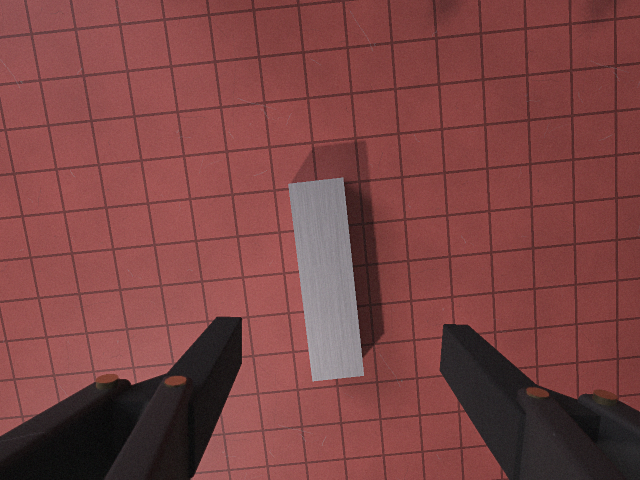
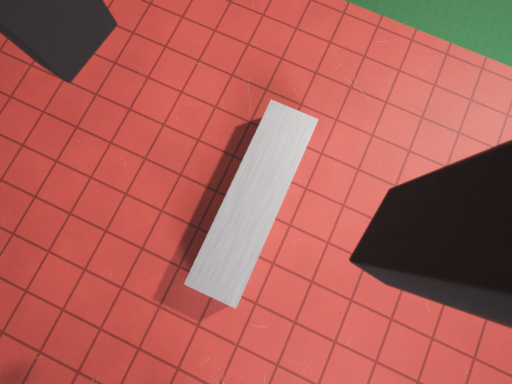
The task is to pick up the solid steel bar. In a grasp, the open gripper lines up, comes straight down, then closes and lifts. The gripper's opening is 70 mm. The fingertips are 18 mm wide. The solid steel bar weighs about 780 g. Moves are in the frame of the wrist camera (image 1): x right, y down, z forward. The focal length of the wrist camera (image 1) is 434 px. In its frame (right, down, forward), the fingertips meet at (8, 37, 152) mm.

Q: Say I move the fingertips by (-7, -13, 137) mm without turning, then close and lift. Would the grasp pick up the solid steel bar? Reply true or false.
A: true
